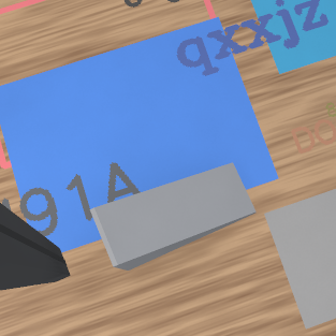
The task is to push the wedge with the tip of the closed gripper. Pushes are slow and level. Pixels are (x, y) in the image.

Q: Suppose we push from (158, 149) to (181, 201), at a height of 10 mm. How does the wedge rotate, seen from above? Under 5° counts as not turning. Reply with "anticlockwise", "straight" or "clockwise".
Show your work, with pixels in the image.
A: In the image, it goes mostly down.
The center of mass is at (161, 220).
The push's line passes right of the center of mass.
Pushing down, right of the center of mass, turns it clockwise.
Answer: clockwise
